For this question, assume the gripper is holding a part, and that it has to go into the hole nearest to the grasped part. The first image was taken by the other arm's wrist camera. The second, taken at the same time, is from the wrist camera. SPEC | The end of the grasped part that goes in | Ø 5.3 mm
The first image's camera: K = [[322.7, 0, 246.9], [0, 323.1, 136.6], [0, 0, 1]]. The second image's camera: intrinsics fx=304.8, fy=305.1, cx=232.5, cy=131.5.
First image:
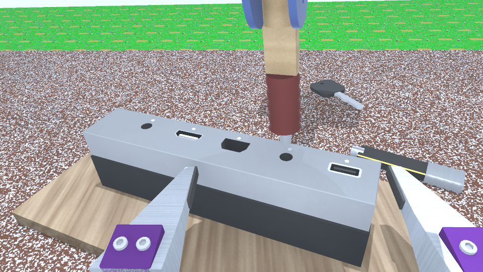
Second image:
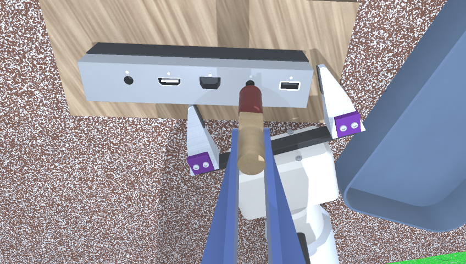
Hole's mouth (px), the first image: x=286, y=156
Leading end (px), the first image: x=285, y=142
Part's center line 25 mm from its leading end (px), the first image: x=283, y=92
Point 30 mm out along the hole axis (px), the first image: x=287, y=100
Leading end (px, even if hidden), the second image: x=250, y=89
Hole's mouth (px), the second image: x=250, y=84
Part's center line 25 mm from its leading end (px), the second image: x=250, y=108
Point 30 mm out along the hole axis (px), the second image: x=253, y=105
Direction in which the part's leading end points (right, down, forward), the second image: [0.04, -0.55, 0.84]
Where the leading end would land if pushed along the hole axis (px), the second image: x=249, y=84
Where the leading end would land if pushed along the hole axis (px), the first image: x=285, y=156
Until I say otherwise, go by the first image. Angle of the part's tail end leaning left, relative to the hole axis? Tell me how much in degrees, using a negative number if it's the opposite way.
3.5
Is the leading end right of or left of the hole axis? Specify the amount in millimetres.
0 mm
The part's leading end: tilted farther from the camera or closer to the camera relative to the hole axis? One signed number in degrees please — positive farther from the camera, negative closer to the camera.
-0.7
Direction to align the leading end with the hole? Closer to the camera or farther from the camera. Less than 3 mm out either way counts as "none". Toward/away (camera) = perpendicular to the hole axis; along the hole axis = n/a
none
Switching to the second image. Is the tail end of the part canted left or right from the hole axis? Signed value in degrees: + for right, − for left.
-3.5
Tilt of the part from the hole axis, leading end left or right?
Right
